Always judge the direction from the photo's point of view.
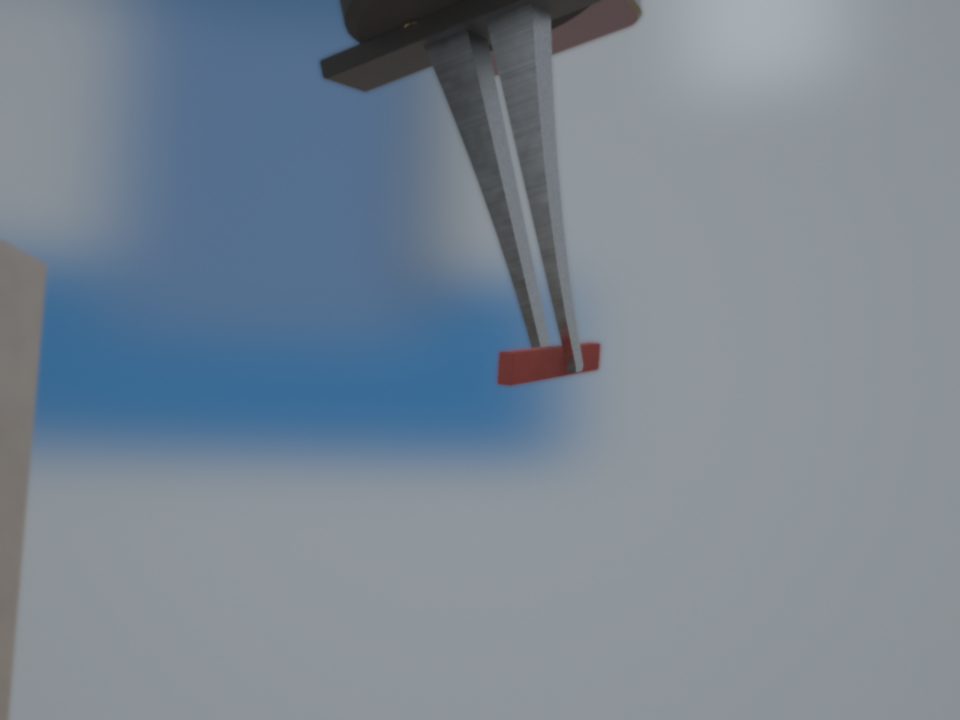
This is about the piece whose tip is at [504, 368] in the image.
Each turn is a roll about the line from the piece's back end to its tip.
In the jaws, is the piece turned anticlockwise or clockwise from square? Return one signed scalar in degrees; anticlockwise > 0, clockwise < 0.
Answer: -17.3
